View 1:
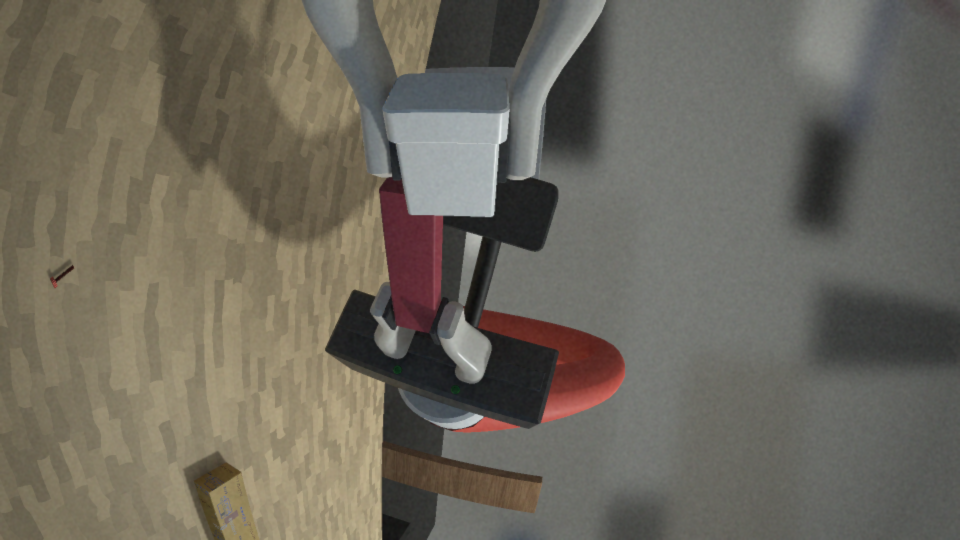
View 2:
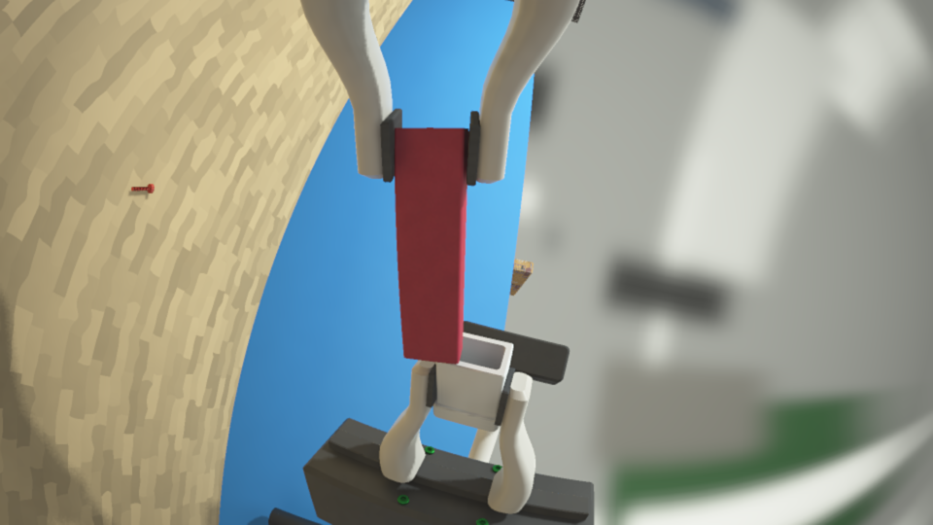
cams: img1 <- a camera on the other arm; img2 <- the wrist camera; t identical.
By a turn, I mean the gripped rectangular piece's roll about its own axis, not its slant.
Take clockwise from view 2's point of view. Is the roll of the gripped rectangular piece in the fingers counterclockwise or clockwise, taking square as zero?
Clockwise
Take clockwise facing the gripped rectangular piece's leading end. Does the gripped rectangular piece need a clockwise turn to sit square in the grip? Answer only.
Yes
